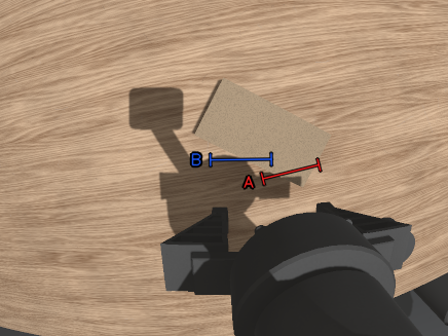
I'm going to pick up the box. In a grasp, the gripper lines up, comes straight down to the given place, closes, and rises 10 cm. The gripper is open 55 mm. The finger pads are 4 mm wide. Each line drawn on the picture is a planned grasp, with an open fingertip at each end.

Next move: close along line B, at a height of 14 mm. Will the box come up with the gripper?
No
